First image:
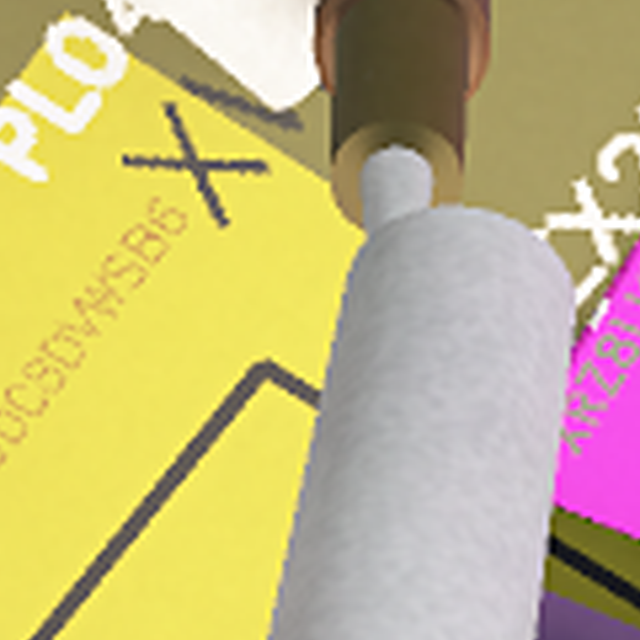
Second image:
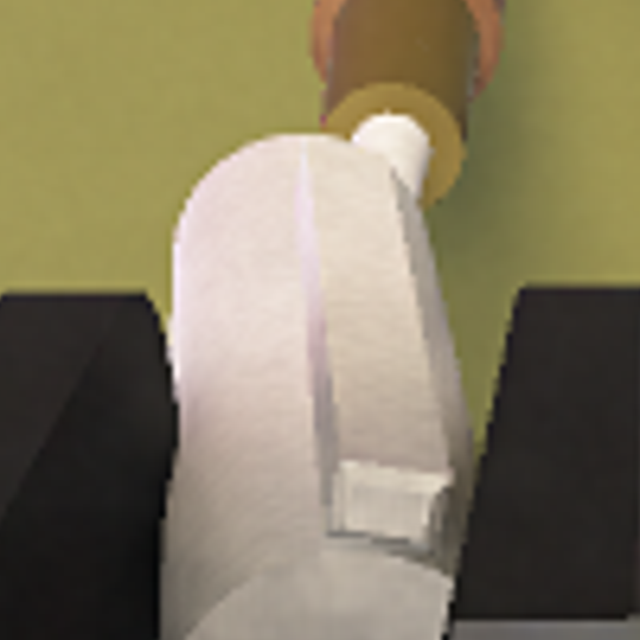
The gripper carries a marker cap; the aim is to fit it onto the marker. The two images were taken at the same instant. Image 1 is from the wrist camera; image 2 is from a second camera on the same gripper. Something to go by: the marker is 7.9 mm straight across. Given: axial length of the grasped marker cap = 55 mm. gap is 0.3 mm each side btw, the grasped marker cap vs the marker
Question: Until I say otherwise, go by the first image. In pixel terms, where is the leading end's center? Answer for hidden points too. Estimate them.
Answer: (460, 298)

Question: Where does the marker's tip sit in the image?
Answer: (392, 278)

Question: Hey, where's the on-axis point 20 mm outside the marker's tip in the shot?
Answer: (384, 499)

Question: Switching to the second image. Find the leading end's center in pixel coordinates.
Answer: (301, 254)

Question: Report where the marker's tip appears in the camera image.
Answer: (379, 234)

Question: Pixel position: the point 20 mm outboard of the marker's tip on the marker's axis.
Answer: (353, 425)

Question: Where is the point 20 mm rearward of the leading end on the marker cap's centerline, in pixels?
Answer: (314, 386)

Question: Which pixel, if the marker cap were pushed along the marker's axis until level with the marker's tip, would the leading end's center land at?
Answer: (305, 237)

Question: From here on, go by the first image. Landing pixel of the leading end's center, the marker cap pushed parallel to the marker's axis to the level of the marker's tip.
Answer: (460, 278)

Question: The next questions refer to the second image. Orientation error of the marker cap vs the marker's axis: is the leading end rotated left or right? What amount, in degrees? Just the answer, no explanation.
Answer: Left, 4°

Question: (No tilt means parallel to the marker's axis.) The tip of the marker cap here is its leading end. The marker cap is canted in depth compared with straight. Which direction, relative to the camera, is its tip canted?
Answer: Away from the camera

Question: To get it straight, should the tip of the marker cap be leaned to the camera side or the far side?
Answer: Lean it 9° to the camera side.
